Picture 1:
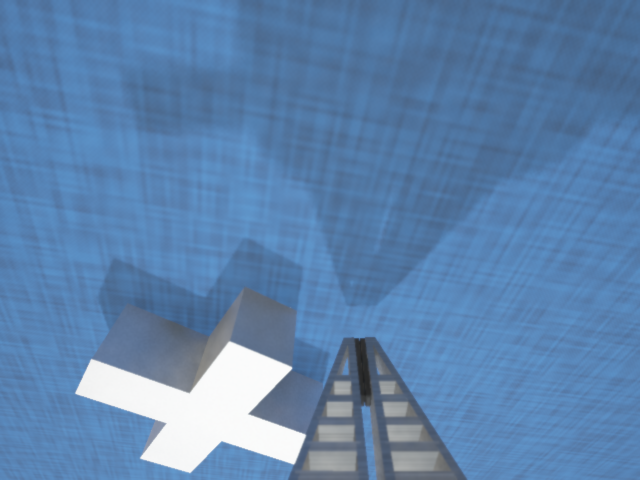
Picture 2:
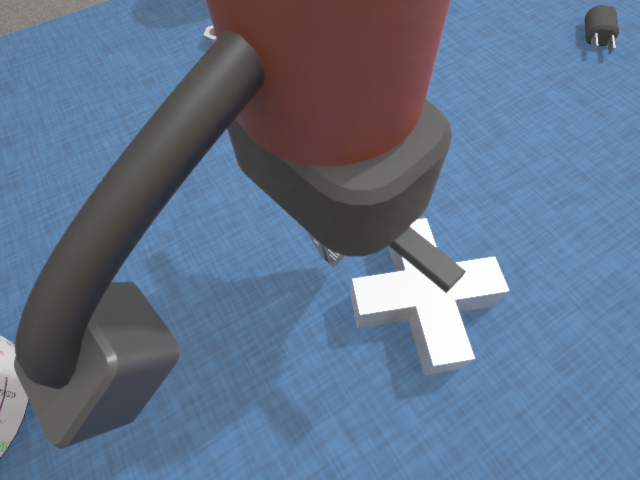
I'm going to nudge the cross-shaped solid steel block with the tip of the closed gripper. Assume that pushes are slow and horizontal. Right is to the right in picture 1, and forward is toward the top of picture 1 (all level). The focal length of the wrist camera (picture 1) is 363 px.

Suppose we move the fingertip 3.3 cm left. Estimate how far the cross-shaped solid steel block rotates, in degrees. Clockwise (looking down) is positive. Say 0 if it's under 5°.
-21

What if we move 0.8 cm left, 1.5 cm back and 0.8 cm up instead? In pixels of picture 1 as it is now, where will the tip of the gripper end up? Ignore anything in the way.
[333, 392]

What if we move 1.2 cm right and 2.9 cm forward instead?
[407, 274]
